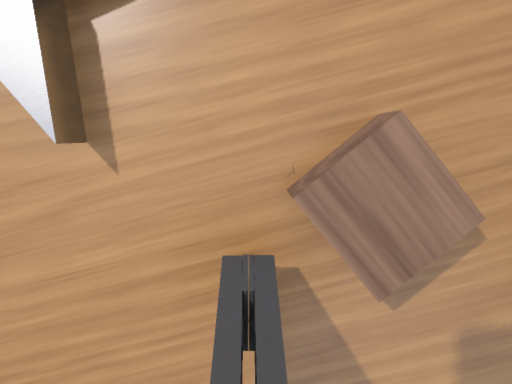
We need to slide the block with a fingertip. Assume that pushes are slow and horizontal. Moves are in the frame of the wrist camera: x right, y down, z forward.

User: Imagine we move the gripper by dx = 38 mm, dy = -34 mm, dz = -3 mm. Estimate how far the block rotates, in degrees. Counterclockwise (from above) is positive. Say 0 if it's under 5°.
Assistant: -40
